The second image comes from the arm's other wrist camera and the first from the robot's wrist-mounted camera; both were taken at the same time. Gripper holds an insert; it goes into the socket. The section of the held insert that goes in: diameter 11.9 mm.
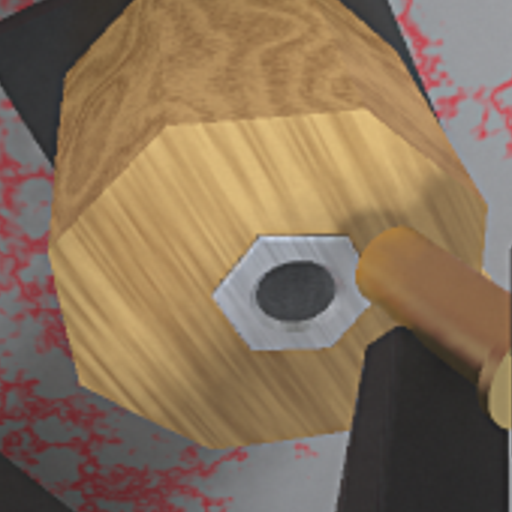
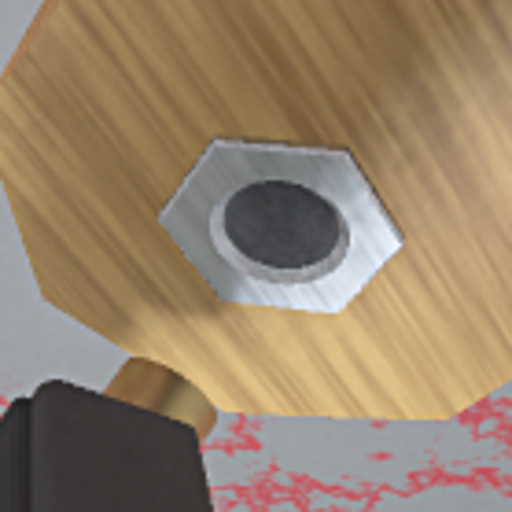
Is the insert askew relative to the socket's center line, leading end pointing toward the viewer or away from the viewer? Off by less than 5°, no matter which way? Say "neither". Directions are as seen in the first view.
neither
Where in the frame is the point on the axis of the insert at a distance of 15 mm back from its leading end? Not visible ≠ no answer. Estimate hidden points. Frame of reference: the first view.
(461, 315)
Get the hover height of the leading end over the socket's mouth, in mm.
11
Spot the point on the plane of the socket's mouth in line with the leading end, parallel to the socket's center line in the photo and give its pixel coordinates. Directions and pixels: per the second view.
(192, 319)
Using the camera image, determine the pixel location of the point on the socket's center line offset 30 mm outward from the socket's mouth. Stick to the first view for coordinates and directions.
(341, 444)
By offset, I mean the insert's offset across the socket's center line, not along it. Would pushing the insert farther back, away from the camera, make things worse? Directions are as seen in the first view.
No
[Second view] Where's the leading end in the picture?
(169, 393)
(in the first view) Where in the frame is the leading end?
(391, 265)
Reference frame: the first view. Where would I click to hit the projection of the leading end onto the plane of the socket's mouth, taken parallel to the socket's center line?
(372, 219)
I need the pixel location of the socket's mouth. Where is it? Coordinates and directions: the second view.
(279, 234)
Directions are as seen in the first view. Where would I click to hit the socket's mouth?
(297, 297)
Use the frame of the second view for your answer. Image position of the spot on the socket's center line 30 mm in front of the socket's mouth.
(221, 472)
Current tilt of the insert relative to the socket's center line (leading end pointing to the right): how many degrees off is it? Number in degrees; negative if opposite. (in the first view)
-21.3
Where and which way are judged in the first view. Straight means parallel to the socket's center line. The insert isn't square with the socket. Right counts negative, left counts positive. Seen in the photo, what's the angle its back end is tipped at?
-21.3°
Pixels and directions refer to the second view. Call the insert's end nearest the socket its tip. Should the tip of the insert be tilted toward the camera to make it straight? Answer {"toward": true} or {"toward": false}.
{"toward": false}
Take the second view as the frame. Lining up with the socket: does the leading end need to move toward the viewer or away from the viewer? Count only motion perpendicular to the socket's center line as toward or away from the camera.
toward
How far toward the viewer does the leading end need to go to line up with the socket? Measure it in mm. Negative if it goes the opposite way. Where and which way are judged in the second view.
16
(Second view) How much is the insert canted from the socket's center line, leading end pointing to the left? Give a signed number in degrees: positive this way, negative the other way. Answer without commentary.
-17.1
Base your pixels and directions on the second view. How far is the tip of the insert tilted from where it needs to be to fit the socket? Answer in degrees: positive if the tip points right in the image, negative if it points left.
+17.1°
